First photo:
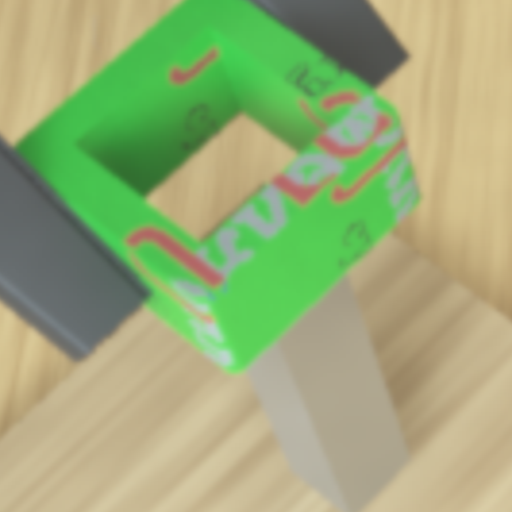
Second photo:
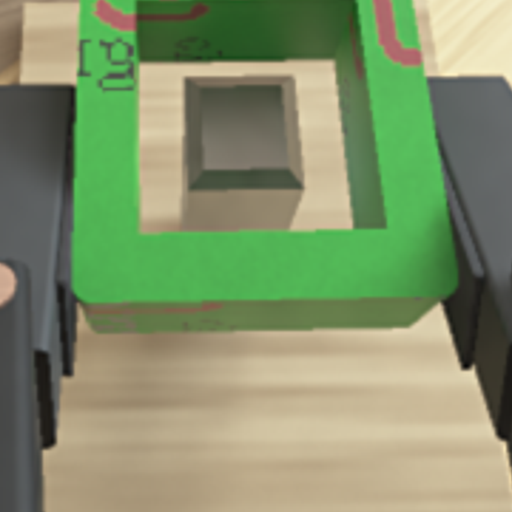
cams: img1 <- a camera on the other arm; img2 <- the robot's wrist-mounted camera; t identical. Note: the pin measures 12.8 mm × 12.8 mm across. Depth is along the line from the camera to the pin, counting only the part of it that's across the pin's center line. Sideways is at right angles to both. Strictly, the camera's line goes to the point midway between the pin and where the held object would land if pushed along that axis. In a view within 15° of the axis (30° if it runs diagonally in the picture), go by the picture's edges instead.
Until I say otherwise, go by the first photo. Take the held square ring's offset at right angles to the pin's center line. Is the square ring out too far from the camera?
Yes
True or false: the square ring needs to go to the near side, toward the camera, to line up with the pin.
True
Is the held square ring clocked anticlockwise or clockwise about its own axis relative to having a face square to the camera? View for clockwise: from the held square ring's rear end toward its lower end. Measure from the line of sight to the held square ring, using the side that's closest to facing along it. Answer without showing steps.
anticlockwise
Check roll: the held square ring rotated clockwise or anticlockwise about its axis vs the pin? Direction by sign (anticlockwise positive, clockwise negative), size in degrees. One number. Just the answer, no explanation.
0
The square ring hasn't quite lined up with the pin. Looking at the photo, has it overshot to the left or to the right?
It has overshot to the left.
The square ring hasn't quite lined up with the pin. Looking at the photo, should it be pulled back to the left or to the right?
It should be pulled back to the right.
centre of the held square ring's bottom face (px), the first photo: x=239, y=215
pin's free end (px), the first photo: x=259, y=234
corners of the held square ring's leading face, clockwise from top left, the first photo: x=51, y=233, x=242, y=64, x=427, y=197, x=236, y=379
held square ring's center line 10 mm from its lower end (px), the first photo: x=222, y=171
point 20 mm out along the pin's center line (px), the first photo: x=223, y=144
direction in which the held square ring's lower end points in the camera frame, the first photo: [0.02, 0.51, 0.86]
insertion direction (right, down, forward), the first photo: [0.02, 0.51, 0.86]
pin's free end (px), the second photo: x=243, y=126
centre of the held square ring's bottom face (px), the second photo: x=242, y=161
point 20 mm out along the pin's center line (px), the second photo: x=254, y=62
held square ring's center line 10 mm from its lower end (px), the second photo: x=247, y=133
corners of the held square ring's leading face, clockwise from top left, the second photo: x=91, y=19, x=375, y=14, x=420, y=328, x=85, y=334
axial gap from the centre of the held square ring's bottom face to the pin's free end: 0.2 mm
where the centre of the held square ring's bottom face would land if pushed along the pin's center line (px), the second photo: x=242, y=161
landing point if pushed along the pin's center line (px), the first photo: x=240, y=216
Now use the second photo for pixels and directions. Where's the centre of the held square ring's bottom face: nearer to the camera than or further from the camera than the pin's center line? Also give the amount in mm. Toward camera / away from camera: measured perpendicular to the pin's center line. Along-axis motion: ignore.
nearer, 3.9 mm
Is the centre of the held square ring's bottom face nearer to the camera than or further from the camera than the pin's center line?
nearer
